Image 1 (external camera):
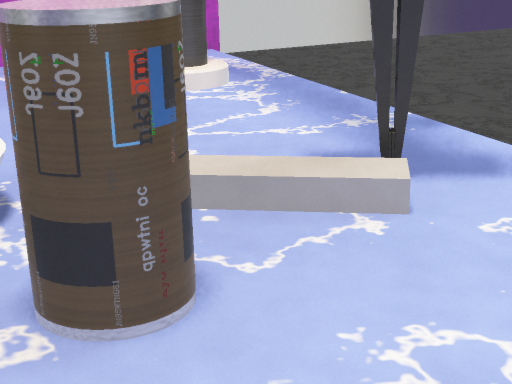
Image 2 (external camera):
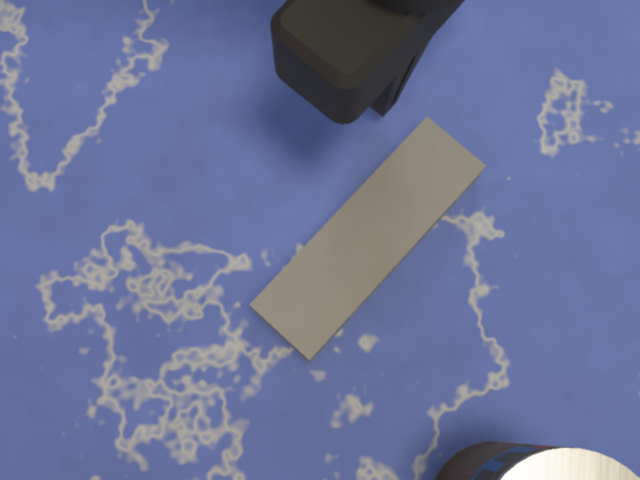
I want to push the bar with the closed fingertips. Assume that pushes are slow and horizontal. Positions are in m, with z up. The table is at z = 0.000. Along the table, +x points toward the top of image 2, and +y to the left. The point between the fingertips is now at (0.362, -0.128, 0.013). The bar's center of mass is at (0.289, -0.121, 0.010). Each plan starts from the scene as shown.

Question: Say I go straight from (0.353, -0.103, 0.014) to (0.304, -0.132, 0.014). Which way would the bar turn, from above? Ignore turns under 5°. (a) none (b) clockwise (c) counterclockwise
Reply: b

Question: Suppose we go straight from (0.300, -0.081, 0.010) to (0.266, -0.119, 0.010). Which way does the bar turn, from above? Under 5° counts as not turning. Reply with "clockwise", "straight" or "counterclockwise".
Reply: counterclockwise

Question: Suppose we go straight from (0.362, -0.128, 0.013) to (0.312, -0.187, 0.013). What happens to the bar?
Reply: It slides, and turns clockwise by about 35° (seen from above).
